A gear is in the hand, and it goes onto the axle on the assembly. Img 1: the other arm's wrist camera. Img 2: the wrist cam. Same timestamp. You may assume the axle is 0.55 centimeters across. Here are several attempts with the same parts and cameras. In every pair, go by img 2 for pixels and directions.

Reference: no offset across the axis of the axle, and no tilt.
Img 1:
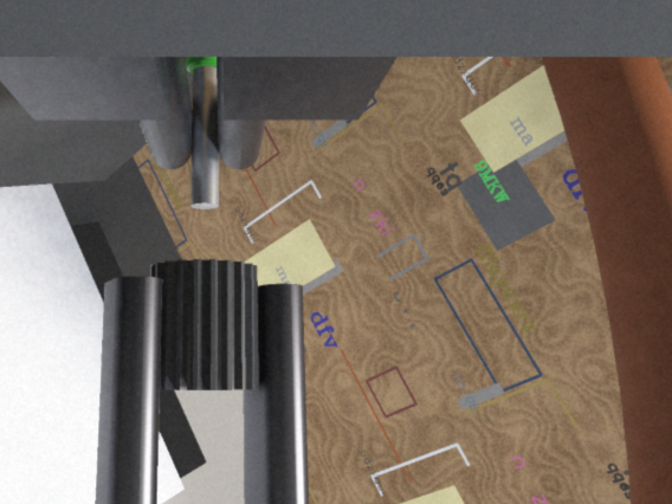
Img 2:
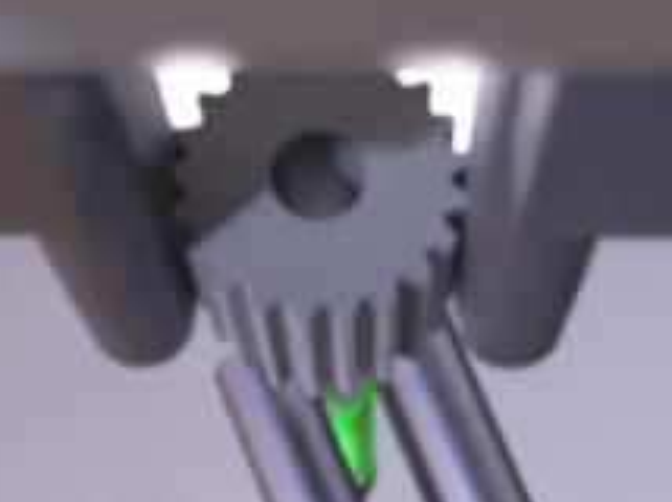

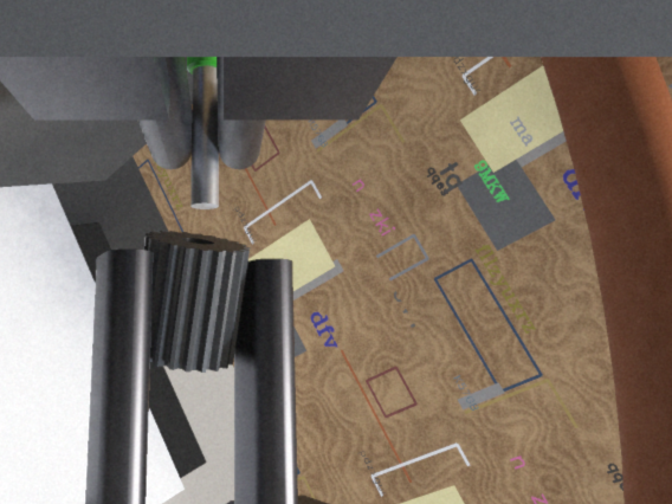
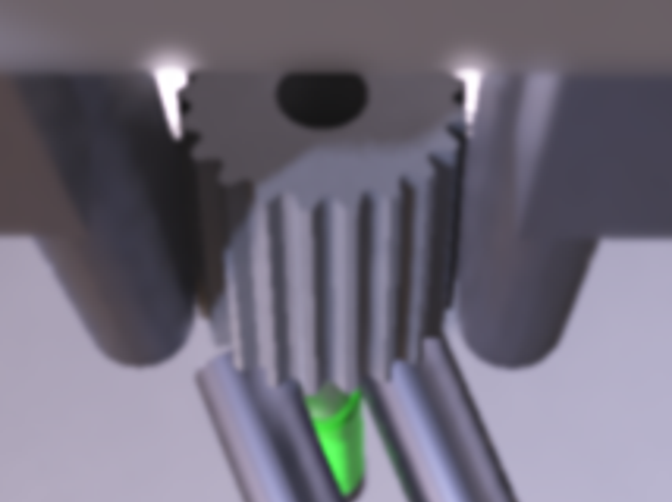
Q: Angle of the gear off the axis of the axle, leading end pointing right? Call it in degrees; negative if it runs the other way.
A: -3

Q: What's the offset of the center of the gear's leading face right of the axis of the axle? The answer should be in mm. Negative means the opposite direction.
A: 1

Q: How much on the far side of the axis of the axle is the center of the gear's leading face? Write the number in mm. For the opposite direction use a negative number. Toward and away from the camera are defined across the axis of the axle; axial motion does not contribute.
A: 0

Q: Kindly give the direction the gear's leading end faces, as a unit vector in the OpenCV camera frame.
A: [-0.01, 0.54, 0.84]

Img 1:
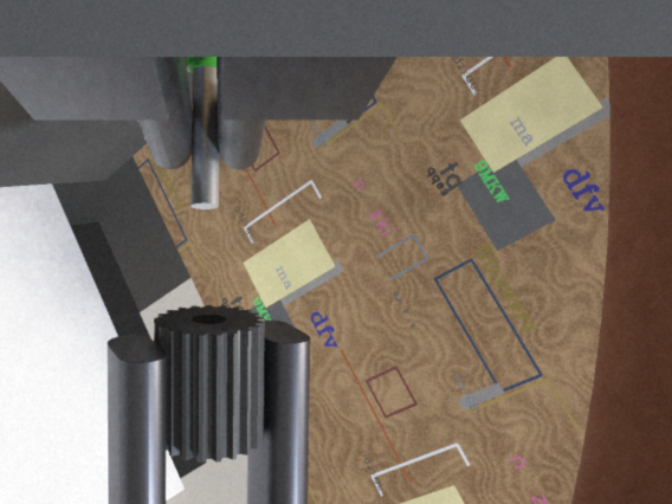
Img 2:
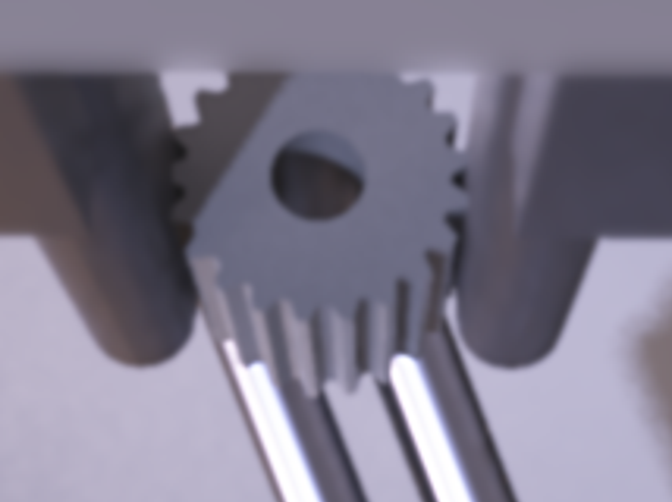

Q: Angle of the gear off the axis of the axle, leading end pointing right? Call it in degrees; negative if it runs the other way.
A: 7

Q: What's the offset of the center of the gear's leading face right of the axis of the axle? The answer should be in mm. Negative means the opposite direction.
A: 0

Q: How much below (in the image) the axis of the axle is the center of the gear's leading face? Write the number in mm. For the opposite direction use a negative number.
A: 2

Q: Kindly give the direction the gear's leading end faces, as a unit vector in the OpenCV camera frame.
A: [0.00, 0.22, 0.98]

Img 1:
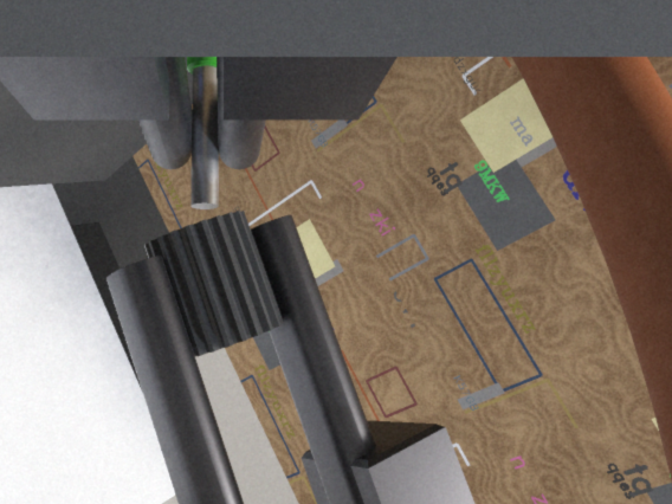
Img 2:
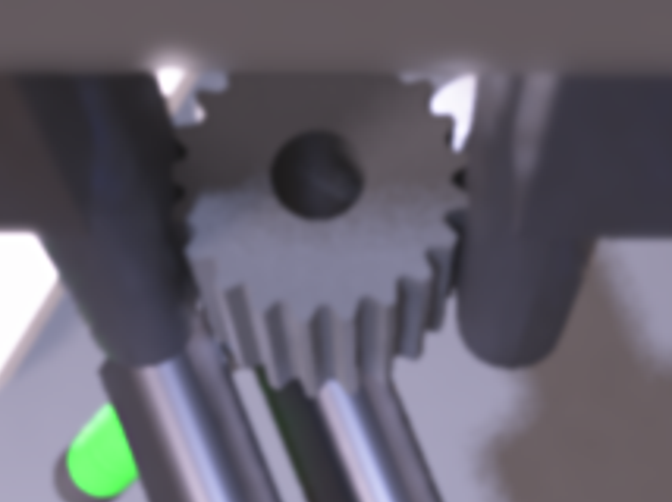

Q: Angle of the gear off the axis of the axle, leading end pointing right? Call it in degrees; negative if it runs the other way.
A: 20

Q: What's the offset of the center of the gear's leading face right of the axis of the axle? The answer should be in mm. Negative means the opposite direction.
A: 2

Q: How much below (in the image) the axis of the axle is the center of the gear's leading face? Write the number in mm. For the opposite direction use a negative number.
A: 0

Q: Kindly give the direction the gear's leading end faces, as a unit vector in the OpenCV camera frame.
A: [0.00, 0.22, 0.98]
